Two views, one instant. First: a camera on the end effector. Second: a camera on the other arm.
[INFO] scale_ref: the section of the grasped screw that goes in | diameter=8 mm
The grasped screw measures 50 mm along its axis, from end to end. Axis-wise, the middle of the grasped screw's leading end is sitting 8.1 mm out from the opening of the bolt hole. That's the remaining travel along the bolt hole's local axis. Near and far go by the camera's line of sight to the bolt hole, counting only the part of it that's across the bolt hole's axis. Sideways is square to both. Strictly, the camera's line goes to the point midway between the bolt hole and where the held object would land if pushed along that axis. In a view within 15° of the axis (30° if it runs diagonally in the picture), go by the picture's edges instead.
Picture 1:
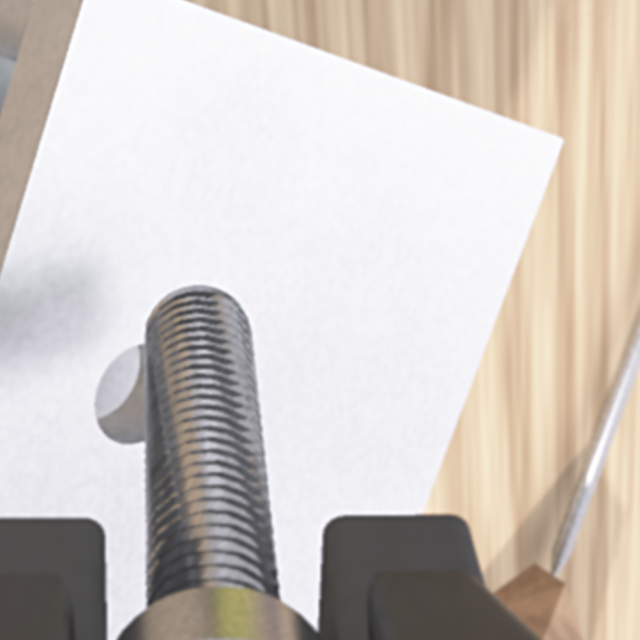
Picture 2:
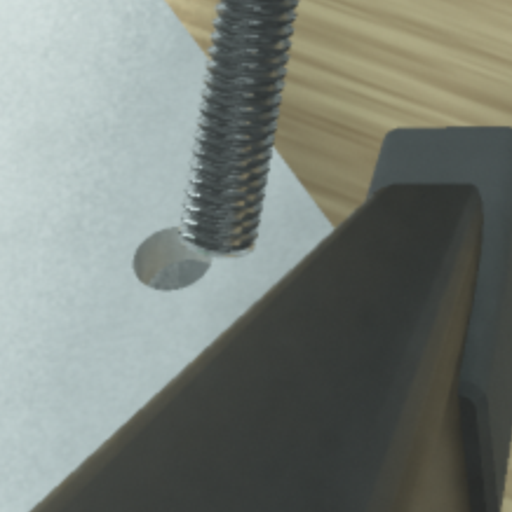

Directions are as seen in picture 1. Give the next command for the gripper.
Swing the grasped screw's tail end 23 degrees up in the image and 27 degrees farther from the camera, pivoting on its tip. Move the grasped screw 6 mm down in the image and 5 mm farther from the camera. Then slide it straight in.
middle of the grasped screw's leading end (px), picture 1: [197, 331]
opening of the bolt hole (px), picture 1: [138, 394]
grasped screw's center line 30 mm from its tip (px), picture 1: [210, 546]
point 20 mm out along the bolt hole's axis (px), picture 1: [297, 484]
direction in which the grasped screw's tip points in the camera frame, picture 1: [0.02, -0.55, 0.84]
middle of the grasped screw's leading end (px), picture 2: [216, 243]
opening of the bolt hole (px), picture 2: [173, 258]
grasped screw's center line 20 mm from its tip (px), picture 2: [248, 58]
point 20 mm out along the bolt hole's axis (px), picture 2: [130, 138]
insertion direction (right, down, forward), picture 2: [0.00, 0.61, 0.79]
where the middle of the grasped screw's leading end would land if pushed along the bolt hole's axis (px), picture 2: [231, 289]
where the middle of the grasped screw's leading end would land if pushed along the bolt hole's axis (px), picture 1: [135, 300]
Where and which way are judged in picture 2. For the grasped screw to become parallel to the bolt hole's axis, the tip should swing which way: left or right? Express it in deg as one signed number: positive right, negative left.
25
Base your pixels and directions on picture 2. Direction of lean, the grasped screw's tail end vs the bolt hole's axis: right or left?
right
